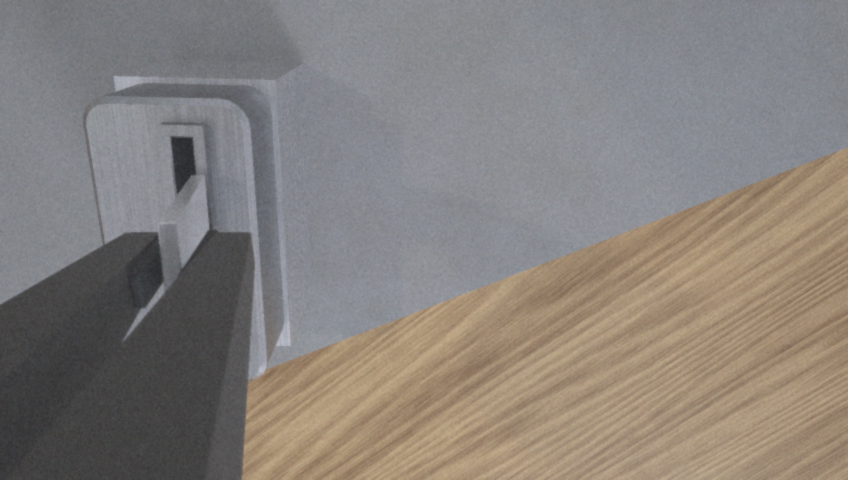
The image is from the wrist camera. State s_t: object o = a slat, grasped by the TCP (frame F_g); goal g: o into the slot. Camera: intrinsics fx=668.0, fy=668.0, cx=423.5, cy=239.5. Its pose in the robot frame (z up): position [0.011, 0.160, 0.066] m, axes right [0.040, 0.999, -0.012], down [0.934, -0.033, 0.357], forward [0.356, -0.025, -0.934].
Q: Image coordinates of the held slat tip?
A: [201, 212]
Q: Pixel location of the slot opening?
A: [185, 179]
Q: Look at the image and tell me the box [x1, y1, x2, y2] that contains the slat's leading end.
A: [191, 174, 210, 249]
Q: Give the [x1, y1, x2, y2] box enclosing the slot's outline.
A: [169, 137, 199, 219]
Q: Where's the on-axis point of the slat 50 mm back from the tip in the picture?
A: [177, 266]
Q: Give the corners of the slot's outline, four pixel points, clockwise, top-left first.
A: [169, 137], [191, 138], [199, 219], [179, 219]
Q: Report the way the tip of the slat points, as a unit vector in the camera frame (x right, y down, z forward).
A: [-0.22, -0.24, 0.95]
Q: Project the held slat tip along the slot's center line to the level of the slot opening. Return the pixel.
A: [203, 210]
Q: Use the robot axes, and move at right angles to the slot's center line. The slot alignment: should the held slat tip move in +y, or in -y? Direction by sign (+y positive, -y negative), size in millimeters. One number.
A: -3
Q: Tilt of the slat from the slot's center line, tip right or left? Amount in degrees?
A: left, 13.6°
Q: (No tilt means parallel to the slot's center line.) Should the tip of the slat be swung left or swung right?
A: It should be swung right.
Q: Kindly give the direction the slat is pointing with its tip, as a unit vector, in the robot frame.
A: [0.11, -0.24, -0.96]
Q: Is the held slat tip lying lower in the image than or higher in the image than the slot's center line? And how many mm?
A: lower, 8 mm
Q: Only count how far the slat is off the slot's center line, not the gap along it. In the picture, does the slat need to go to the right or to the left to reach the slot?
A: It needs to go to the left.
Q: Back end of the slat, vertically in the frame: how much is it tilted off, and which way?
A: 6.6°, up
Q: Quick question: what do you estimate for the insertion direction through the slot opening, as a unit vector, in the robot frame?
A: [0.00, 0.00, -1.00]
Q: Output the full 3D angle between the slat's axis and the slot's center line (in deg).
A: 15.2°
